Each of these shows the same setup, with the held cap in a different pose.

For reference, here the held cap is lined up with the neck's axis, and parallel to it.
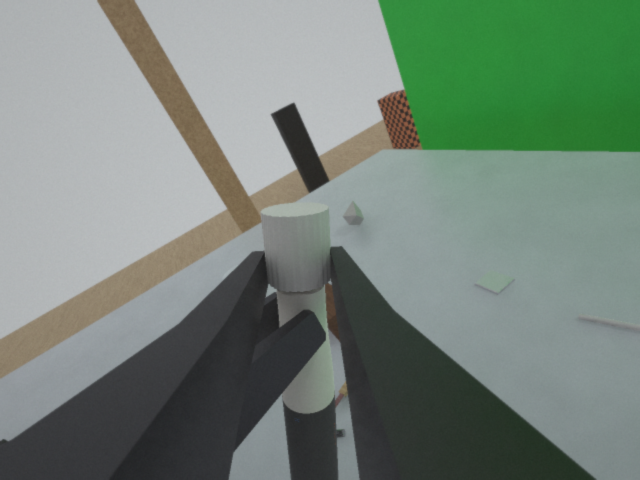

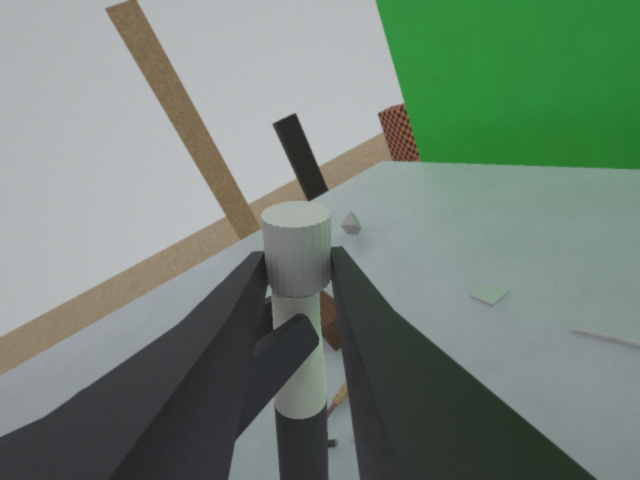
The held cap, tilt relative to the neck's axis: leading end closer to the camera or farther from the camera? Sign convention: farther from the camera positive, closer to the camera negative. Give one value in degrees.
11
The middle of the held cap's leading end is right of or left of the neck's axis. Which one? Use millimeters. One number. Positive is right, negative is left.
2
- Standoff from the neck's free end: 4 mm

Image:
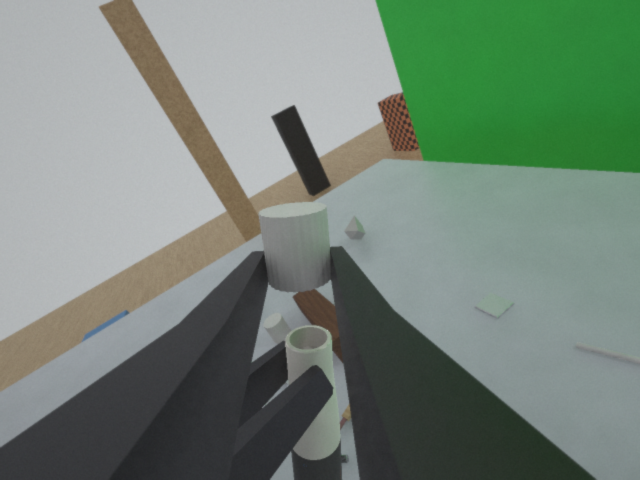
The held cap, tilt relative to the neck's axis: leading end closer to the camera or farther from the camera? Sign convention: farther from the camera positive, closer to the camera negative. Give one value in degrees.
0
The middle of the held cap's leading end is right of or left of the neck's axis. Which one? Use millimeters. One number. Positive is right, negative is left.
-1
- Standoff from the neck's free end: 25 mm

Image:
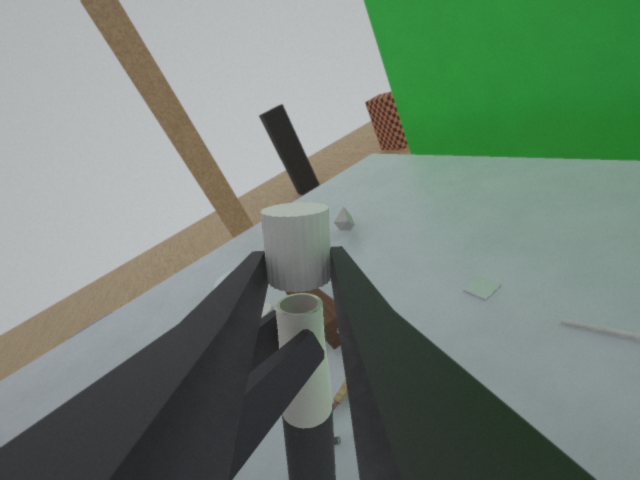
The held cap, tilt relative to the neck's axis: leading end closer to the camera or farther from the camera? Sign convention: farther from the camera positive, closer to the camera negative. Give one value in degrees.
0
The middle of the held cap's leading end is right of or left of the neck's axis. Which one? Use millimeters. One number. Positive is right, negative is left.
1
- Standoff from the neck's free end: 11 mm
